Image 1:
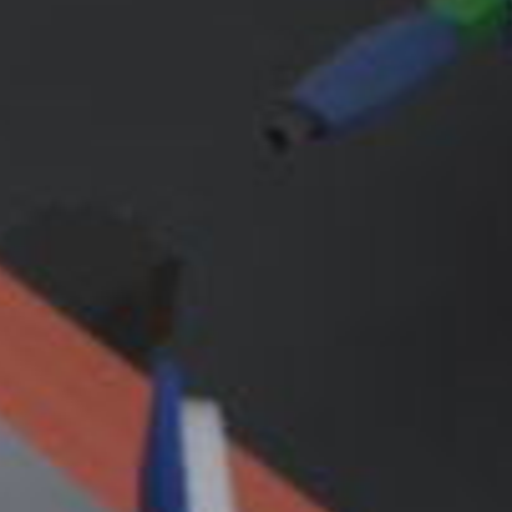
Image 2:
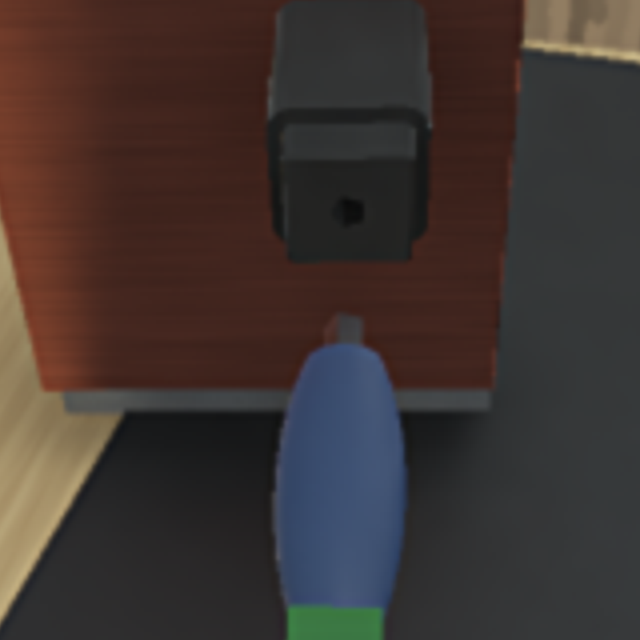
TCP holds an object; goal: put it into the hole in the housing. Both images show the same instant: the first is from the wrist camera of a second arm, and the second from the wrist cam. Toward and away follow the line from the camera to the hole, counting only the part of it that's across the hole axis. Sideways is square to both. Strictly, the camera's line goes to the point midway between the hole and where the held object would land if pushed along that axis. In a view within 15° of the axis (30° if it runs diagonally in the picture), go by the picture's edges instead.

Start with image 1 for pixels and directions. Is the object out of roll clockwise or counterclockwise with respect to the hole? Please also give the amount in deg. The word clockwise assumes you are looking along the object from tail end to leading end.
Can't tell exactly from this view: probably between 20.0° clockwise and 11.0° counterclockwise. I'd look again from closer, or from another side.

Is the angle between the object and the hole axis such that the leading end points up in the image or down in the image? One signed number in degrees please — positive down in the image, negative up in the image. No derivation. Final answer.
0.0

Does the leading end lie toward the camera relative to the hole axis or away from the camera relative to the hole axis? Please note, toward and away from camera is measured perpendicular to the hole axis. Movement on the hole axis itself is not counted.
toward

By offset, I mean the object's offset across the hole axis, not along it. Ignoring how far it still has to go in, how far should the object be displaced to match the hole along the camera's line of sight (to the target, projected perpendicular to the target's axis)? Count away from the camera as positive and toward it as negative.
+4.2 mm

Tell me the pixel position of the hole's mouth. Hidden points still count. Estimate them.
(133, 264)

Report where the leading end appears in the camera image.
(278, 136)

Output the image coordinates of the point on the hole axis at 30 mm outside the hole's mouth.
(289, 158)

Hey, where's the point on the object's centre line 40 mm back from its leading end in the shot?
(448, 23)

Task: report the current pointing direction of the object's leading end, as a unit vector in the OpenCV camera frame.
[-0.75, 0.45, -0.48]

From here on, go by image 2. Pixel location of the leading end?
(345, 326)

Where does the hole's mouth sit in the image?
(348, 212)

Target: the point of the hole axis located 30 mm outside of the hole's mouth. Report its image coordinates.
(343, 388)

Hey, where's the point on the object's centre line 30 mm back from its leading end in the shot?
(338, 553)

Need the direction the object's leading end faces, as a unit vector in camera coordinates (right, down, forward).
[0.03, -0.76, 0.65]

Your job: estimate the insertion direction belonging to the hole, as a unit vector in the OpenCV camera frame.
[0.03, -0.76, 0.65]

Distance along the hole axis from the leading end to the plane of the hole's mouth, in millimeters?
26.8 mm

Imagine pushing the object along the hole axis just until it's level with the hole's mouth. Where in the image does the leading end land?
(349, 172)

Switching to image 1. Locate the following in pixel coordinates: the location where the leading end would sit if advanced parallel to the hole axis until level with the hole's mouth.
(134, 231)
